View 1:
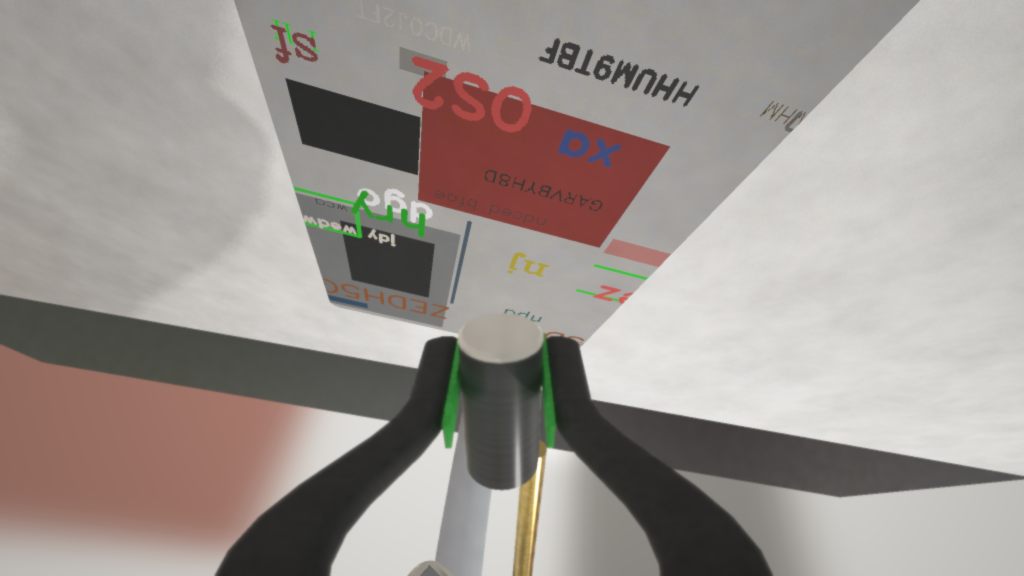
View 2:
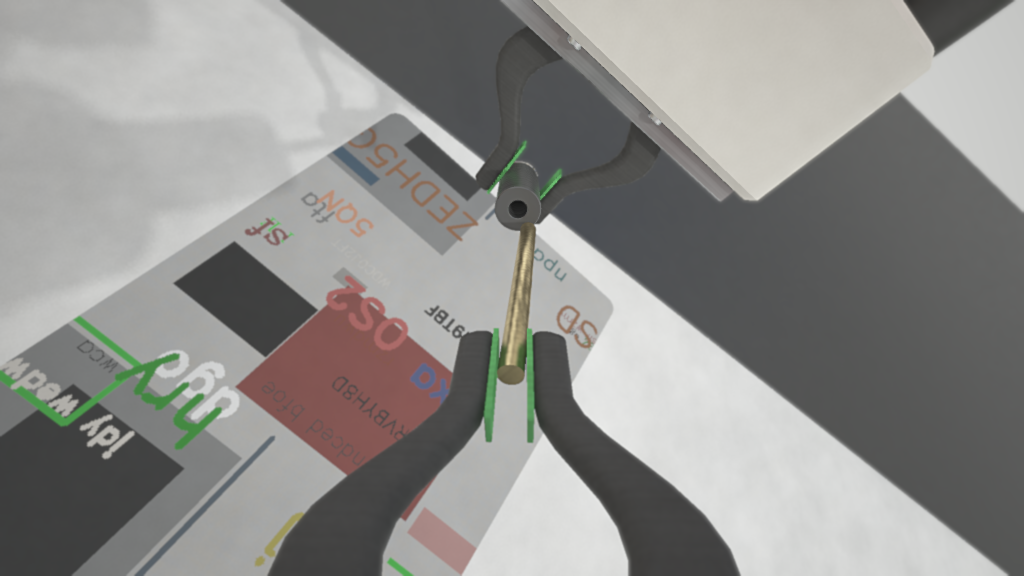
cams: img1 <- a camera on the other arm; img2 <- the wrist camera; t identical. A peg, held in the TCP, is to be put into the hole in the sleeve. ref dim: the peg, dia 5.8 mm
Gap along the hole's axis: 0.3 mm
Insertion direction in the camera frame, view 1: [0.00, -0.91, -0.41]

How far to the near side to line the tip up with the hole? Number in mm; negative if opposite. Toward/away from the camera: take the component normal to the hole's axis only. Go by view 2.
+7.4

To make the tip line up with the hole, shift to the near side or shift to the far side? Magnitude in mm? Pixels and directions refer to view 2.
7.4 mm to the near side
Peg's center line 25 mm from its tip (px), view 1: [528, 516]
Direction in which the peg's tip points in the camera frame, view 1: [0.04, -0.90, -0.44]
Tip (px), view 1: [534, 448]
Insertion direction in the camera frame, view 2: [0.03, -0.54, 0.84]
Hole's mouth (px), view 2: [517, 209]
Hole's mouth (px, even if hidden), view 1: [502, 459]
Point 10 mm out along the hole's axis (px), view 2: [517, 220]
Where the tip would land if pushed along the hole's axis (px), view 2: [528, 229]
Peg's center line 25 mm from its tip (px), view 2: [524, 263]
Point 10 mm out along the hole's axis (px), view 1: [502, 490]
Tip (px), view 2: [528, 229]

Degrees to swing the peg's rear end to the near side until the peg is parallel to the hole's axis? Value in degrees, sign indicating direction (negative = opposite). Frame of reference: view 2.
0

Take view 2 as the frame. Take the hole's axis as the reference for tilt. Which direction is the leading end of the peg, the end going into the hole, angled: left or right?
right

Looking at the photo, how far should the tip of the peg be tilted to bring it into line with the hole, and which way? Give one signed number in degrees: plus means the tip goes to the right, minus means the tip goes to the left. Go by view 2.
-3°
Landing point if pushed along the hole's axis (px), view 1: [534, 447]
